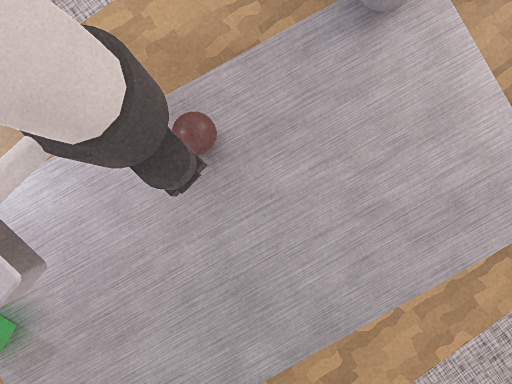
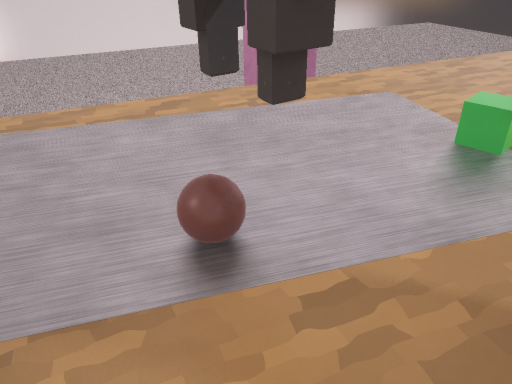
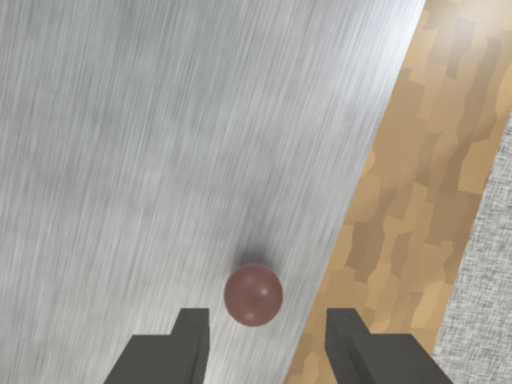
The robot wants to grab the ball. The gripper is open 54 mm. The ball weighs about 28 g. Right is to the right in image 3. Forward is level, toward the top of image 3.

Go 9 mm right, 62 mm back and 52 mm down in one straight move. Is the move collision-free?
Yes
